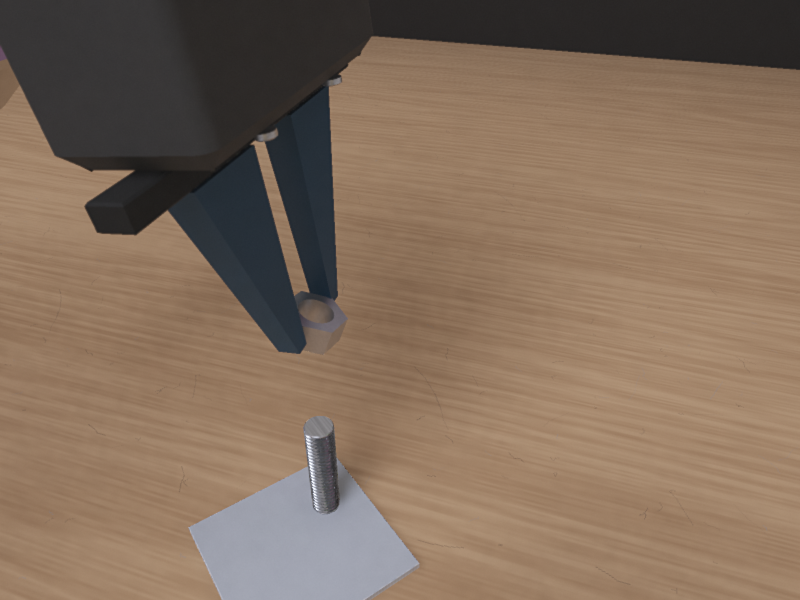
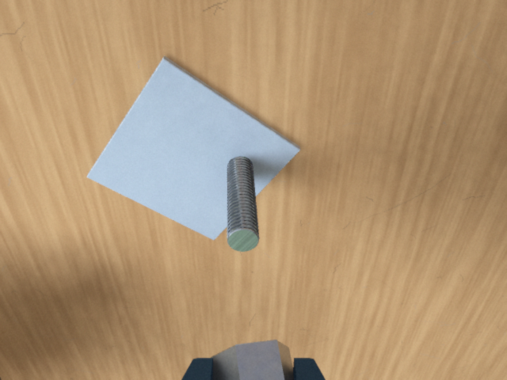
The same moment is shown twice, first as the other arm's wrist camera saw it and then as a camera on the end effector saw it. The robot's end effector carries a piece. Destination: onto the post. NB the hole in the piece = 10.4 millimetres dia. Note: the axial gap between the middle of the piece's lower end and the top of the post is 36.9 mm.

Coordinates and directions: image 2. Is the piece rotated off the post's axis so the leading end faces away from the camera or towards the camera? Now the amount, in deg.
towards, 19°

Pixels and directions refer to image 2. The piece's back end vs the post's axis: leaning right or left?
right

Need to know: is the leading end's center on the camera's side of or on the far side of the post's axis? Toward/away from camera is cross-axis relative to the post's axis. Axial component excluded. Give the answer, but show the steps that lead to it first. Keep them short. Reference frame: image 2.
Image 2: leading end at [250, 351], post at [243, 241]
Image 1: leading end at [308, 333], post at [318, 426]
Let g be the gap along the axis, d the offset away from image 2's camera, and s the offset to the right in image 2
s ≈ 0.6 mm
In image 2 it looks 25.3 mm out along the axis: 0.7 g + 0.71 d = 25.3
In image 1 it looks 26.1 mm out along the axis: 0.69 g - 0.33 d + 0.65 s = 26.1
Solving: g = 36.9 mm, d = -0.7 mm
So: camera's side
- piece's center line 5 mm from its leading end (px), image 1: [312, 320]
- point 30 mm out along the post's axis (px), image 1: [311, 354]
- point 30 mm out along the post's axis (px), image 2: [246, 327]
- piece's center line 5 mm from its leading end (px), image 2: [253, 374]
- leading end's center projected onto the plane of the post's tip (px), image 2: [245, 239]
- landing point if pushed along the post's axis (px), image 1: [317, 424]
